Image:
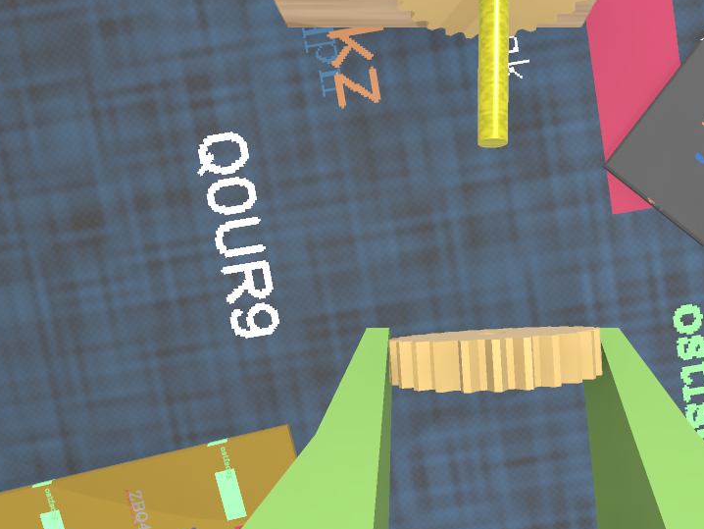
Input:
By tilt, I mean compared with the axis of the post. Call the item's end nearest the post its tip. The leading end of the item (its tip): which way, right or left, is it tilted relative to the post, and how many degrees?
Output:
Left, 4°
